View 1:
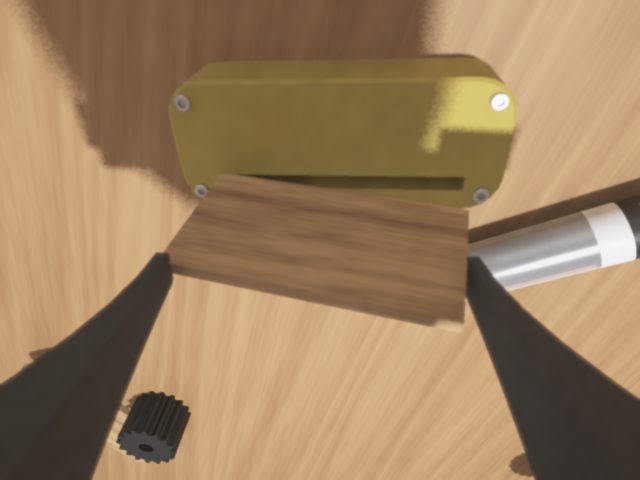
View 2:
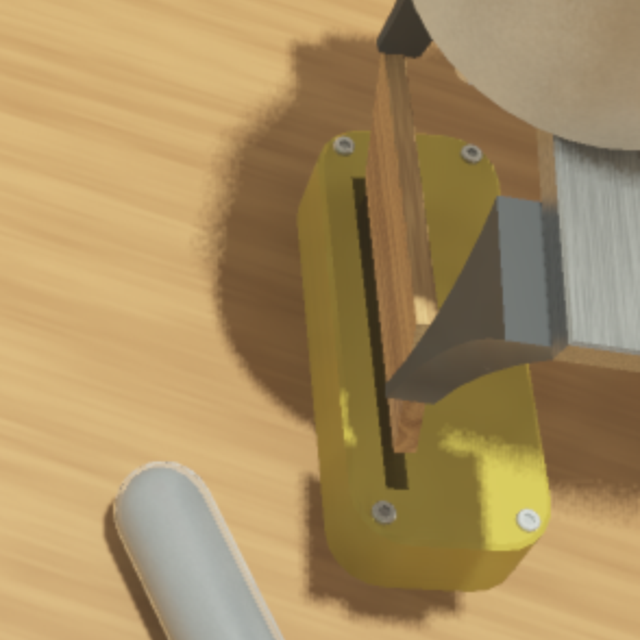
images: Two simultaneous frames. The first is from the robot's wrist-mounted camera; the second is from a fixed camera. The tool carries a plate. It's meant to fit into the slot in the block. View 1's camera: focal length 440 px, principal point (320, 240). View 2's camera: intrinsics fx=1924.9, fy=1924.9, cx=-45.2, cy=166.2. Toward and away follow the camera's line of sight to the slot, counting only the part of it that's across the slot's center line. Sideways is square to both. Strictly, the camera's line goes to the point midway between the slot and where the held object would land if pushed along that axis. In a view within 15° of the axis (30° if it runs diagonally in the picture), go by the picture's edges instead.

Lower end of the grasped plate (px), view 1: (338, 195)
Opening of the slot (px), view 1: (340, 182)
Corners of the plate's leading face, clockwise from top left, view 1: (221, 172), (469, 209), (466, 220), (224, 183)
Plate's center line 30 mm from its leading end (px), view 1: (307, 274)
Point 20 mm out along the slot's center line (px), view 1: (335, 219)
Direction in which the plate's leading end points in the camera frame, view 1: [0.26, -0.67, 0.69]
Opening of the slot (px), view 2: (378, 325)
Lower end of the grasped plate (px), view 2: (388, 305)
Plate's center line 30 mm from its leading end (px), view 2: (405, 196)
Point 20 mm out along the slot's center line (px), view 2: (406, 271)
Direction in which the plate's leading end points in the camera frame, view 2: [0.06, 0.70, 0.71]
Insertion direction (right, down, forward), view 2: [-0.07, 0.56, 0.82]
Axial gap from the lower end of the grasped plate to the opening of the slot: 8 mm
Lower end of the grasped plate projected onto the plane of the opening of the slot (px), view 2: (378, 325)
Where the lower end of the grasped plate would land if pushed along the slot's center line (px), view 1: (340, 182)

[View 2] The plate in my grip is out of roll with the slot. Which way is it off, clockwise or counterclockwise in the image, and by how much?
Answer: Clockwise, by 3°.

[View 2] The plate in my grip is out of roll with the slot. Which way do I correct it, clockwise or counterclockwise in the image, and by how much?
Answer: Counterclockwise, by 3°.

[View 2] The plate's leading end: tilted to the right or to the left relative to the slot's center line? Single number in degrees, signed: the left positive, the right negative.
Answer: -11

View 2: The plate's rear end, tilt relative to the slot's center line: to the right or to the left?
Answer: Left

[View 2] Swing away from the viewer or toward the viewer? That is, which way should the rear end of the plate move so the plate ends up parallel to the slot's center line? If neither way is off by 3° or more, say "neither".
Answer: Toward

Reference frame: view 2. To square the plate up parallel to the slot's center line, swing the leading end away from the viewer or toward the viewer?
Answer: Away

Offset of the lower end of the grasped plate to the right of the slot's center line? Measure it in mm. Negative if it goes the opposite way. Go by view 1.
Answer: 0
